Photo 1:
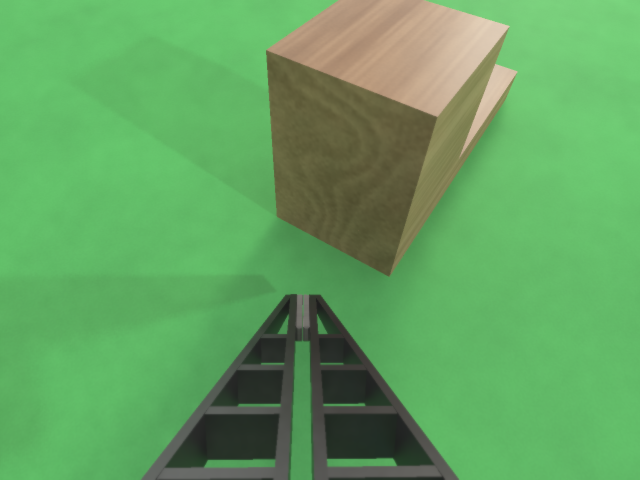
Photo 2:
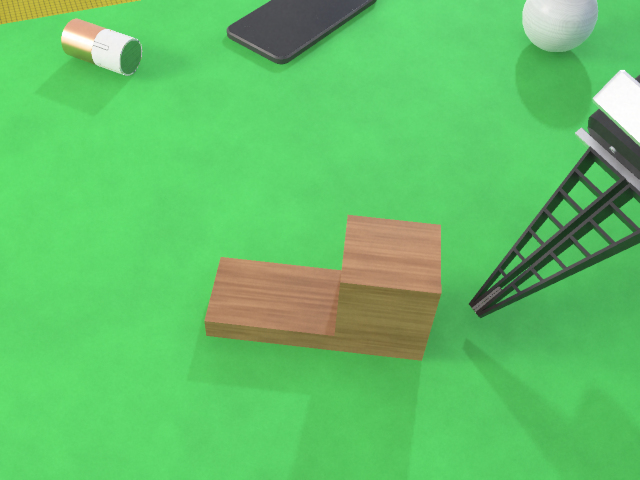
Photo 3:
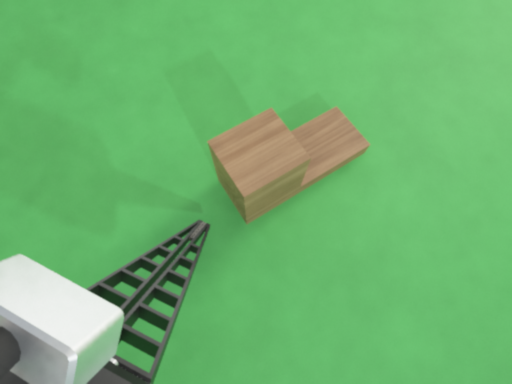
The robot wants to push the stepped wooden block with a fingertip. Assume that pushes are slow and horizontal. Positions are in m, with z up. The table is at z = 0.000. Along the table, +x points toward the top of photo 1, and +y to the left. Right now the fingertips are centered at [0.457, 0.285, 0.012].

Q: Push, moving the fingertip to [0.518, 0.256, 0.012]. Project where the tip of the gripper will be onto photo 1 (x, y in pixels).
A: [377, 173]

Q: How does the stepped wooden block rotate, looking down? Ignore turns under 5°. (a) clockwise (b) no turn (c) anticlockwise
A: b
